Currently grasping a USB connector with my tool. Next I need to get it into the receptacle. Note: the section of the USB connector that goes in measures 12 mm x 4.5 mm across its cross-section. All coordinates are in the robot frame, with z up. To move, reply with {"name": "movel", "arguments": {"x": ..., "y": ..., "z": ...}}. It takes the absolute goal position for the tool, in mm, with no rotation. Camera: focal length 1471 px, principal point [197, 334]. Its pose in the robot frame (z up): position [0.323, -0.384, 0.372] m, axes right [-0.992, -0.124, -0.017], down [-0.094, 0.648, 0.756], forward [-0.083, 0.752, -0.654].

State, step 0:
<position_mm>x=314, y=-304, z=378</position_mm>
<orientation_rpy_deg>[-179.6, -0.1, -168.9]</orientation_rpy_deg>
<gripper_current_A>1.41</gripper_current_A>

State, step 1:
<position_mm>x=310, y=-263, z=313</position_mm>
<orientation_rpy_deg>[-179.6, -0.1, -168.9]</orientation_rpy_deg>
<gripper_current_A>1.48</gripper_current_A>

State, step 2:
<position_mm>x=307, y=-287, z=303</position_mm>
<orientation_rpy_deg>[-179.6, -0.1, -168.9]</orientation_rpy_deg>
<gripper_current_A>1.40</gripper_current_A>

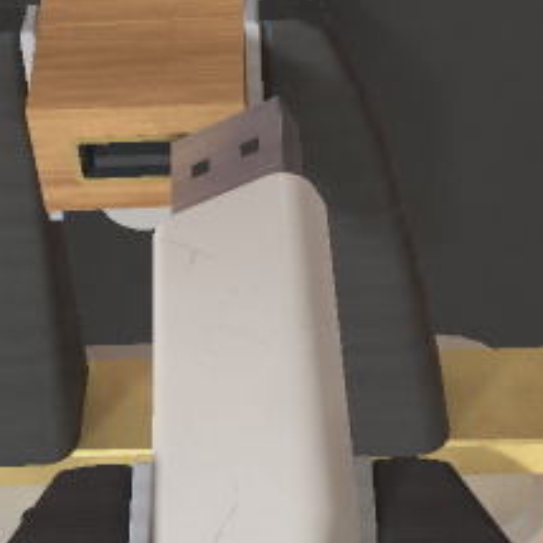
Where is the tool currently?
x=307, y=-287, z=303

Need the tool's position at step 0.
x=314, y=-304, z=378

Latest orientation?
[-179.6, -0.1, -168.9]

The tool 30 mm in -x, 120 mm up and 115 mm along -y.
{"name": "movel", "arguments": {"x": 277, "y": -402, "z": 423}}
